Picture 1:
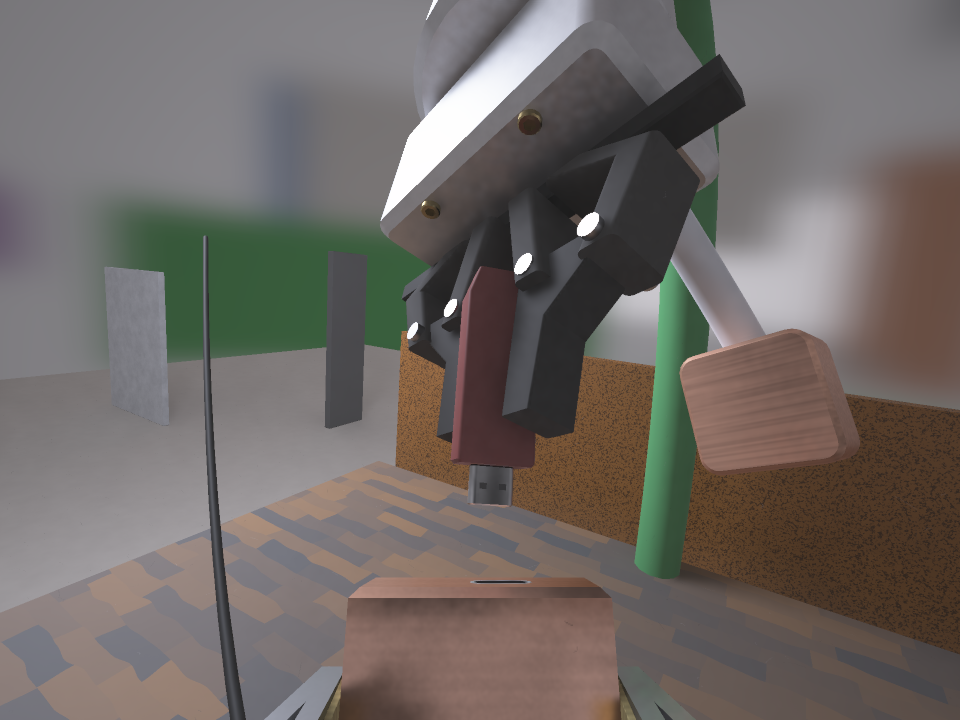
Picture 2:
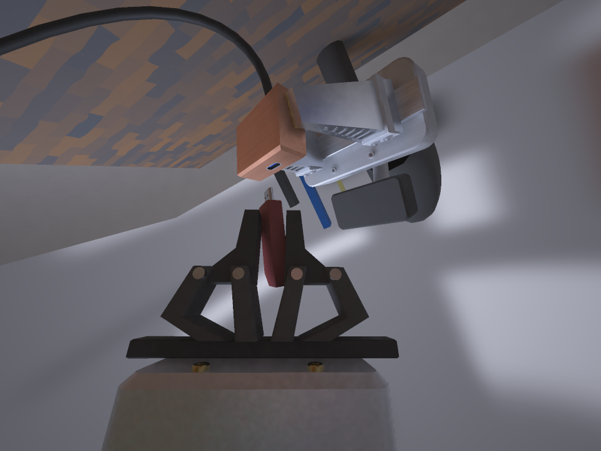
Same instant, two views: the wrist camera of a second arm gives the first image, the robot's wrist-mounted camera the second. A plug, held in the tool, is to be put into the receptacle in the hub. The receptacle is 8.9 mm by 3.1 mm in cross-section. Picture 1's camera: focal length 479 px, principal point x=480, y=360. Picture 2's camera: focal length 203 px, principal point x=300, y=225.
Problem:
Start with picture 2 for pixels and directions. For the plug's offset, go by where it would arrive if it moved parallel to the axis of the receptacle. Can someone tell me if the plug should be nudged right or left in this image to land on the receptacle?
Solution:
It should be nudged right.

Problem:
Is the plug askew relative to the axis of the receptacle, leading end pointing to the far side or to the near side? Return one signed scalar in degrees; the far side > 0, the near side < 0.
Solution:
2

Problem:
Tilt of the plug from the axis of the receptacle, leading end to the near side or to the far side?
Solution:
Far side

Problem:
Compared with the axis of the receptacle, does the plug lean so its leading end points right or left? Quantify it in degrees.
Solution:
Left, 3°

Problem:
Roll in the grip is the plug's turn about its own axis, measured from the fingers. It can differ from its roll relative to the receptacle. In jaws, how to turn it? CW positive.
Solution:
-26°

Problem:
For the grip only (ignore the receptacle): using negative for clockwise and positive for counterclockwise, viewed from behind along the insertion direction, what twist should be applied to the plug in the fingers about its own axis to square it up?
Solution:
26°

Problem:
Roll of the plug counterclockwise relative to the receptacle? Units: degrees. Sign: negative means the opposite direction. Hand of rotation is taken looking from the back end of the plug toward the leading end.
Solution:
15

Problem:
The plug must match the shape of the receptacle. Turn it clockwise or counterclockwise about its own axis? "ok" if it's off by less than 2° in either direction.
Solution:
Clockwise
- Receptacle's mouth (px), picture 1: x=500, y=582
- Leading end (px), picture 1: x=489, y=505
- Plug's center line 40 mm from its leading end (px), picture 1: x=500, y=299
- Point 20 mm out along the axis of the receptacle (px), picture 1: x=499, y=460
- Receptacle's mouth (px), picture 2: x=273, y=166
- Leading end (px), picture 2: x=268, y=190
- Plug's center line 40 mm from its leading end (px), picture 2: x=276, y=273
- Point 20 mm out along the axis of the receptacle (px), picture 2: x=275, y=205
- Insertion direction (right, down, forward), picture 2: [-0.05, -0.99, 0.13]
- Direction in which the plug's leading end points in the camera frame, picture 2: [-0.12, -0.98, 0.15]
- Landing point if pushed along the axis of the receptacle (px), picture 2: x=267, y=166
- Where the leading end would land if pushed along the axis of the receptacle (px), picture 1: x=490, y=580

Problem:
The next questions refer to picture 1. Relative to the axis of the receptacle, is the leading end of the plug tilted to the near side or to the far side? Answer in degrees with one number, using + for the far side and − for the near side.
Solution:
2

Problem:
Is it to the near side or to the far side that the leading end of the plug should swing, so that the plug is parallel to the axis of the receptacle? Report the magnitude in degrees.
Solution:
Near side, 2°
